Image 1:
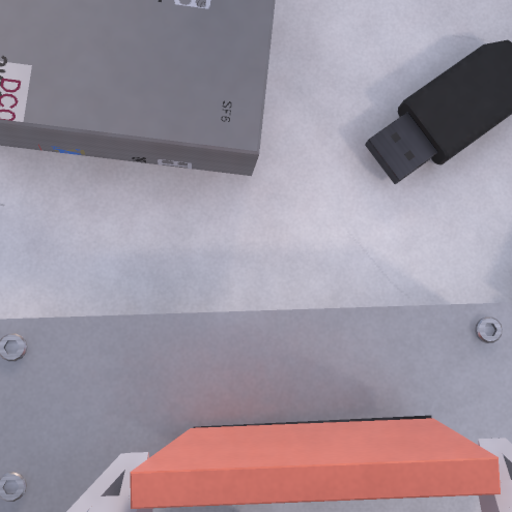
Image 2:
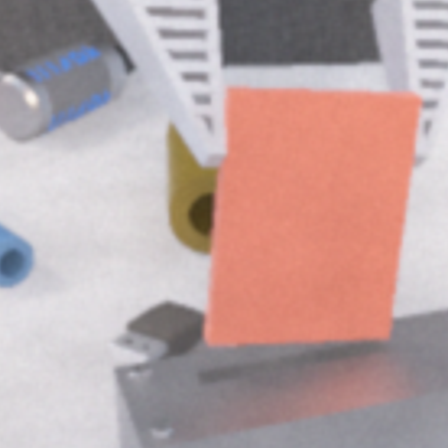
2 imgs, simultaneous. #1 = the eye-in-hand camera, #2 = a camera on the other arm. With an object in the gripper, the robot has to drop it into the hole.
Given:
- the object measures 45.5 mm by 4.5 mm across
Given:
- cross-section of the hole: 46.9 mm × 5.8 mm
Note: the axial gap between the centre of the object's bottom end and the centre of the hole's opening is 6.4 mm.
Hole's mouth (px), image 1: (315, 436)
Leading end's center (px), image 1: (312, 435)
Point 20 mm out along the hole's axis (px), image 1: (332, 440)
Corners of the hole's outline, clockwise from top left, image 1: (193, 426), (431, 415), (433, 445), (194, 458)
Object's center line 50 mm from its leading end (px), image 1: (314, 471)
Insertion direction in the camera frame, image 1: [-0.13, 0.17, 0.98]
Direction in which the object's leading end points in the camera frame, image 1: [0.02, 0.12, 0.99]
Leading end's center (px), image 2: (298, 338)
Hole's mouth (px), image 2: (292, 361)
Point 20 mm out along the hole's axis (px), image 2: (290, 288)
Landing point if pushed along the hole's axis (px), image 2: (298, 361)
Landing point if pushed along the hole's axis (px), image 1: (307, 434)
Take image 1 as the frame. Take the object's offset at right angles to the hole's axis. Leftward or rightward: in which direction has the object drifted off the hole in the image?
Leftward
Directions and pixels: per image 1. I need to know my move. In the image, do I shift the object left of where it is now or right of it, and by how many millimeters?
Right of it, 1.5 mm
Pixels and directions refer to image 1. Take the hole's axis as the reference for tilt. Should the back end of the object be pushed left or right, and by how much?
Right, 8°
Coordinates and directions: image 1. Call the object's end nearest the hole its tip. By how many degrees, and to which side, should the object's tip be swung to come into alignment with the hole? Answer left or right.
8 degrees, left
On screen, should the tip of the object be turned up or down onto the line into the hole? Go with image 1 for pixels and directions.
down
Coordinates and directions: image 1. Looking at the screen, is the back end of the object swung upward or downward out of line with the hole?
downward
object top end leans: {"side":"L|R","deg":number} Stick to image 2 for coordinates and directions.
{"side":"R","deg":7}
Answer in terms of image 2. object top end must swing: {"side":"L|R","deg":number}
{"side":"L","deg":7}
